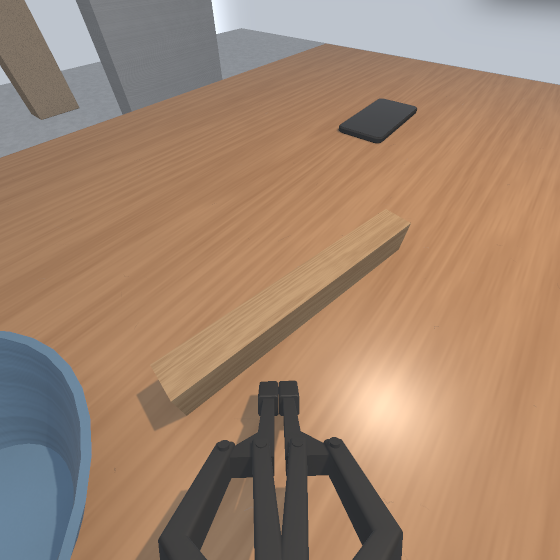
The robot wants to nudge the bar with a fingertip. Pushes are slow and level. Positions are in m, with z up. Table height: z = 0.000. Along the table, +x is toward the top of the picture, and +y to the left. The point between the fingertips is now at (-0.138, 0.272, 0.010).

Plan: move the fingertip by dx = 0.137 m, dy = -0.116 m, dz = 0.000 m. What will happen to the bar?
It slides along with almost no turn.
